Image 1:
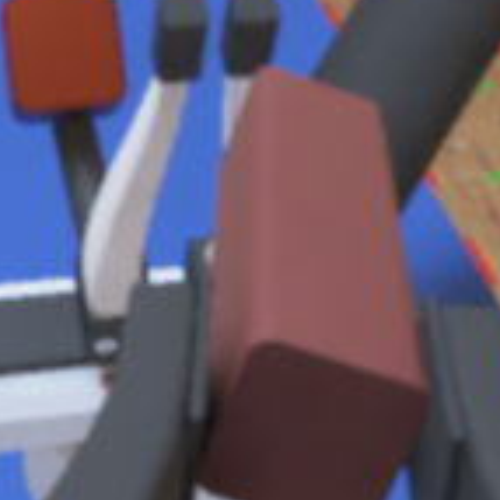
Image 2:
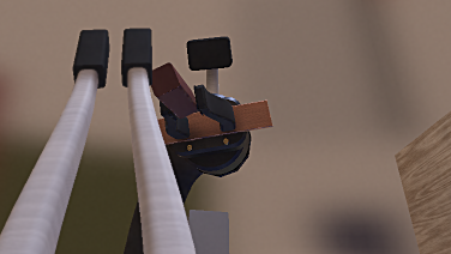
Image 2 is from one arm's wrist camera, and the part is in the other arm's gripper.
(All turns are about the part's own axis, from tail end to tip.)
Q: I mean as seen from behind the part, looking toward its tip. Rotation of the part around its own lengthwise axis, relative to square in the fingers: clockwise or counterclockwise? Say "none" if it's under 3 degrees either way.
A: clockwise
